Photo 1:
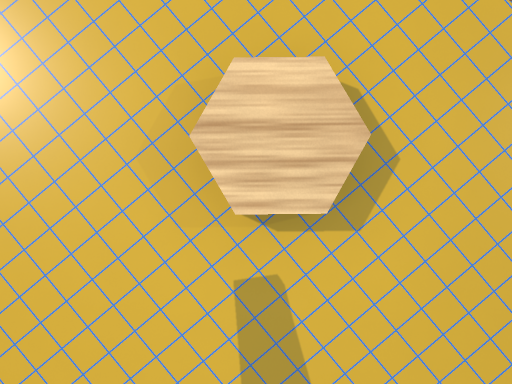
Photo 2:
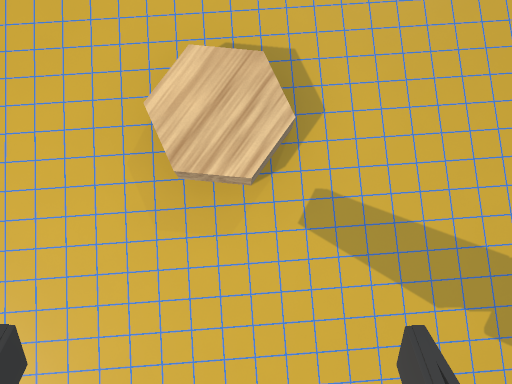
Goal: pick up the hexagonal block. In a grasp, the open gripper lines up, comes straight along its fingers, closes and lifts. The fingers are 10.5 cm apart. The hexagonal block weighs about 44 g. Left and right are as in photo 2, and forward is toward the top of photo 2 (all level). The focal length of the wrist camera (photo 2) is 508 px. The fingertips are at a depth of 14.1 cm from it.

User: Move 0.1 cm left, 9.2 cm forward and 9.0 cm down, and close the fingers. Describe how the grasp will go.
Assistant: It slips out of the fingers as they lift.

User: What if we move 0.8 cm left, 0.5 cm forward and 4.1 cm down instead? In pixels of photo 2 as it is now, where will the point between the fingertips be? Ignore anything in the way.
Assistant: (198, 313)

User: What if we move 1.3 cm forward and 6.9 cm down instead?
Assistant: (224, 288)
